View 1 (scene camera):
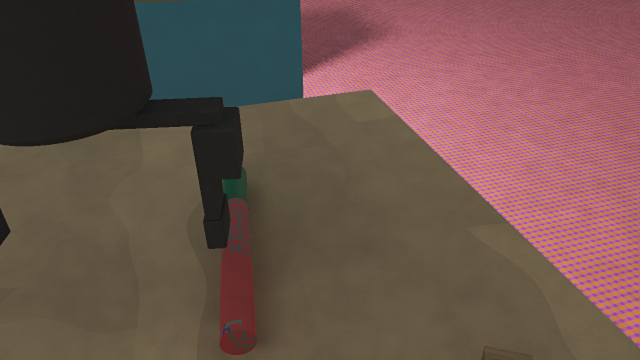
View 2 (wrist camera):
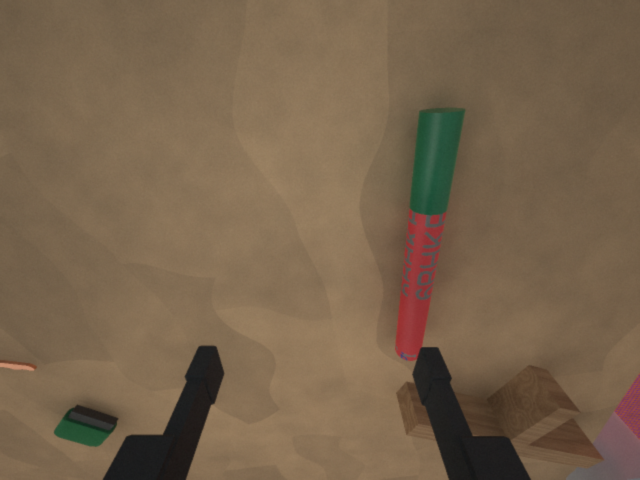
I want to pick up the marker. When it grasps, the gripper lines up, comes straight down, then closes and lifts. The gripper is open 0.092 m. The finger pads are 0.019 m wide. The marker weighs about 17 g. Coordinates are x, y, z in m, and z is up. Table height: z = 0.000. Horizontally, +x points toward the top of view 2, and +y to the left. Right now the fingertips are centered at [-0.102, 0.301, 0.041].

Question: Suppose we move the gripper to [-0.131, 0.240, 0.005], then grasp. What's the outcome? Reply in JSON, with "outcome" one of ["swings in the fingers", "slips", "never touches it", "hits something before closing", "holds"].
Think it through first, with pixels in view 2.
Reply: Open fingertips: [341, 338] and [484, 339]
Their height above the table: 0.005 m
Way in: clear.
The fingers overlap it by 0.011 m from their tips.
Width at the pads: 0.017 m
Once gripped, the pads press on it head-on.
Weight: about 17 g
Center of mass: [420, 260], 0.064 m horizontally from the middle of where it's gripped
The pads can hold that.
Answer: {"outcome": "holds"}

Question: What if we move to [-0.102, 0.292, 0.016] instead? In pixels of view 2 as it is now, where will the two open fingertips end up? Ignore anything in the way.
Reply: [251, 320] and [417, 321]

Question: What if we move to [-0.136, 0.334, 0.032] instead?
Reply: [178, 383] and [340, 384]

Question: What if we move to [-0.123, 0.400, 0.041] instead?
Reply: [35, 385] and [215, 386]
